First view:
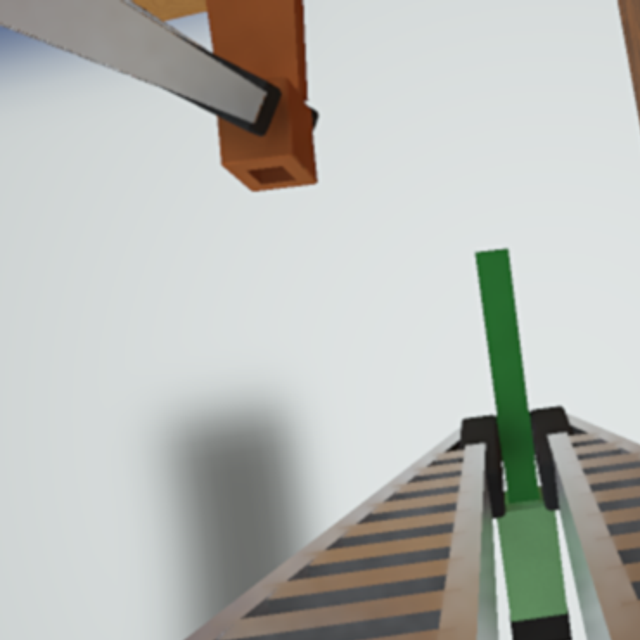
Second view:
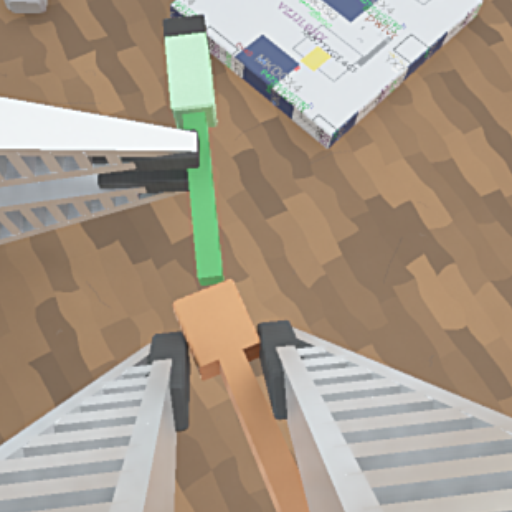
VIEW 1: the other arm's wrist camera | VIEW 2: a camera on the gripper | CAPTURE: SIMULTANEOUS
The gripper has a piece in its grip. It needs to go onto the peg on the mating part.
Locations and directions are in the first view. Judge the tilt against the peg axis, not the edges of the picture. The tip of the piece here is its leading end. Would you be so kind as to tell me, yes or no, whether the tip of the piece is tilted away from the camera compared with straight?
No

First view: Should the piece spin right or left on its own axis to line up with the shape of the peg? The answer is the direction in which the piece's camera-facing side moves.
right

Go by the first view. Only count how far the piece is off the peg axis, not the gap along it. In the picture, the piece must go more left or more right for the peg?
More right

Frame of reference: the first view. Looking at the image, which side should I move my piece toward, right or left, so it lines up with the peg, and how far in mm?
Right, 34.3 mm

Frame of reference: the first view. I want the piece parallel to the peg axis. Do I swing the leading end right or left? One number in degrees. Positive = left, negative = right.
-3

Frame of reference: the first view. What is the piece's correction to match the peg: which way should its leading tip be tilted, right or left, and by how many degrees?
Right, 3 degrees
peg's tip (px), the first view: (491, 249)
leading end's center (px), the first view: (271, 175)
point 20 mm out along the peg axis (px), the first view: (475, 127)
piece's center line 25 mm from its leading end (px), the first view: (258, 32)
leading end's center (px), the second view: (203, 300)
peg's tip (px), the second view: (211, 280)
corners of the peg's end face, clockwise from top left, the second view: (197, 278), (221, 275), (224, 283), (200, 286)
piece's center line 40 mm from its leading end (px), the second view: (290, 498)
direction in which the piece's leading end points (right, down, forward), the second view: [-0.40, -0.88, 0.26]
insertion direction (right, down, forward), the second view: [-0.11, -0.95, 0.29]
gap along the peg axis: 16.2 mm
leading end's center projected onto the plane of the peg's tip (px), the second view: (196, 222)
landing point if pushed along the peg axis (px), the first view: (290, 273)
